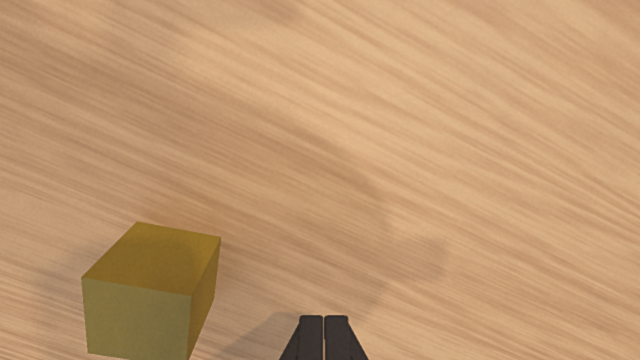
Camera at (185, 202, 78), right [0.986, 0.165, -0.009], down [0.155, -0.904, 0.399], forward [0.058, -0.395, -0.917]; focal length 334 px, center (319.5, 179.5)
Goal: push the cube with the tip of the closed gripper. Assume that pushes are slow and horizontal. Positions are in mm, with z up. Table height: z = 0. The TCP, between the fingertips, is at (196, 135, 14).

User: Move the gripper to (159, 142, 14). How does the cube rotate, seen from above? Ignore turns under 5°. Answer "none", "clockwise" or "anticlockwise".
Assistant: anticlockwise
